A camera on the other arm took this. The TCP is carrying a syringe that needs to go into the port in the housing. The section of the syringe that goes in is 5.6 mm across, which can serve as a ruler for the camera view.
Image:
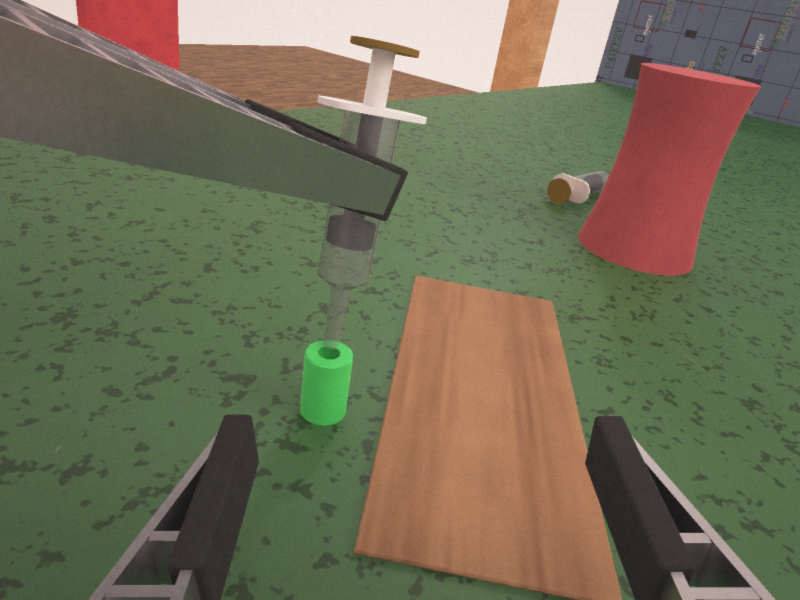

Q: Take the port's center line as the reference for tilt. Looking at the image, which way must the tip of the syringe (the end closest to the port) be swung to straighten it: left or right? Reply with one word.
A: right

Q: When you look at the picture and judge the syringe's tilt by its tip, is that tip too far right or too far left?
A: The tip is too far left.

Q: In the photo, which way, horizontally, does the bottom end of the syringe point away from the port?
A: Left

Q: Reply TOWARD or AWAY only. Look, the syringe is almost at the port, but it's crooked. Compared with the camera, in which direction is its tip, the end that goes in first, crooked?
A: TOWARD

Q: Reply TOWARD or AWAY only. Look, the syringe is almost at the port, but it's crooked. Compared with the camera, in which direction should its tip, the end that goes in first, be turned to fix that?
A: AWAY

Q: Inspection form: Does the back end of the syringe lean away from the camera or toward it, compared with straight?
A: The back end leans 8.5° away from the camera.

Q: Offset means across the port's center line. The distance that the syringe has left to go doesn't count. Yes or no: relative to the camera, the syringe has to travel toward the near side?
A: Yes

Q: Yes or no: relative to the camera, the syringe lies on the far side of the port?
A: Yes

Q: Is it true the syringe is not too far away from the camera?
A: No
